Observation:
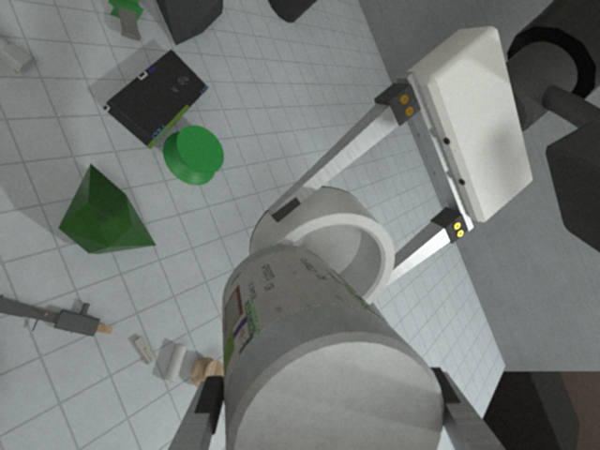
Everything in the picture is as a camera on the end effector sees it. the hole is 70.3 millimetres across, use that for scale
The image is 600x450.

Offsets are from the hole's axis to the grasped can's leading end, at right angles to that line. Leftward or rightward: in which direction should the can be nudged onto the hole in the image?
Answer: Rightward
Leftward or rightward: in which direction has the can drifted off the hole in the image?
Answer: Leftward
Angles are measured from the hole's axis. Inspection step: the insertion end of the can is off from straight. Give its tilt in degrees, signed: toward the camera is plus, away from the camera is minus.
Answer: -20°
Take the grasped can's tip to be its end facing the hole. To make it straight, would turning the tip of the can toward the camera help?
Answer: Yes
